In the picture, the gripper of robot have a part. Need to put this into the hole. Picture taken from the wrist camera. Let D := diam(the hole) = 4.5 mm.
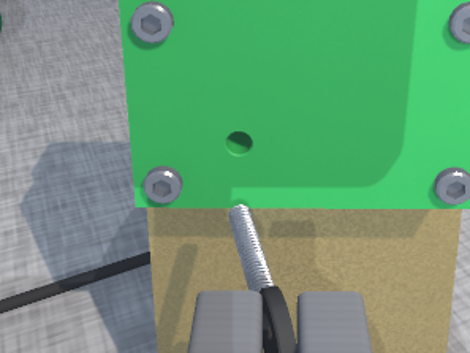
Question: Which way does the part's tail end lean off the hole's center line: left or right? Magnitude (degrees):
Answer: right, 16.5°
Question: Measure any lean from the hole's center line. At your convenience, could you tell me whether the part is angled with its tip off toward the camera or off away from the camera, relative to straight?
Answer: Toward
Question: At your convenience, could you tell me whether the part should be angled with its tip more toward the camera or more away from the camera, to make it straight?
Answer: Away
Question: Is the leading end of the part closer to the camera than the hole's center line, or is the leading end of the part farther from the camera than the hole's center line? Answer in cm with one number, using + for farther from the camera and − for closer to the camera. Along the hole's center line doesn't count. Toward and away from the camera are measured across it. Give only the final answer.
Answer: 1.07
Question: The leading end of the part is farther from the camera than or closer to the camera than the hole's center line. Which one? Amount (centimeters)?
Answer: farther, 1.07 cm
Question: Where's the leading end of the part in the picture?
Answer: [239, 212]
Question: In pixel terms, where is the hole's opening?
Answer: [238, 144]
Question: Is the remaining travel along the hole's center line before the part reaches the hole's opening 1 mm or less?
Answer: no
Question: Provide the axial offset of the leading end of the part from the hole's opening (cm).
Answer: 0.47 cm
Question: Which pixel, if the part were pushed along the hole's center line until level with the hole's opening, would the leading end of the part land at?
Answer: [240, 196]
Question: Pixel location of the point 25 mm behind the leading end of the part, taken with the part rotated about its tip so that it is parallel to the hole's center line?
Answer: [227, 330]
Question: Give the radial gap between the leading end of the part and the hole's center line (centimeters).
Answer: 1.08 cm
